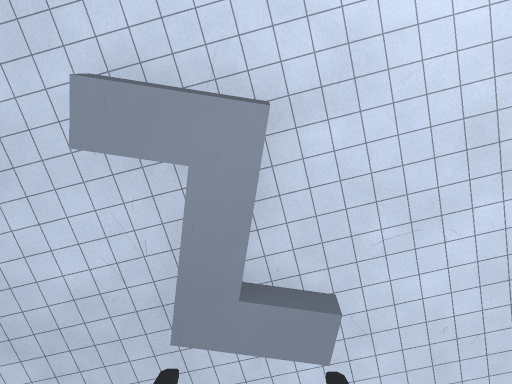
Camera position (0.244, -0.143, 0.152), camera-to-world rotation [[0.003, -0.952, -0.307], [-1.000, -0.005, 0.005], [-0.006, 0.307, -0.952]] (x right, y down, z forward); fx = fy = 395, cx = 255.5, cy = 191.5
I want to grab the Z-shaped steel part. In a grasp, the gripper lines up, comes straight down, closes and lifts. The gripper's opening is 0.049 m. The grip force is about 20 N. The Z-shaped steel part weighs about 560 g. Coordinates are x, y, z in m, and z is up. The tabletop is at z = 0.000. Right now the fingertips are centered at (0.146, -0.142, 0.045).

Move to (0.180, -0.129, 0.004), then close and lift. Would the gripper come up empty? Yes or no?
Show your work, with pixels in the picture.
Open fingertips: (162, 228) and (282, 231)
Their height above the table: 0.004 m
Way in: clear.
The fingers overlap it by 0.011 m from their tips.
Width at the pads: 0.025 m
Once gripped, the pads press on it about 5° from head-on.
Weight: about 560 g
Center of mass: (217, 229), 0.002 m horizontally from the middle of where it's gripped
The pads can hold that.
Answer: No
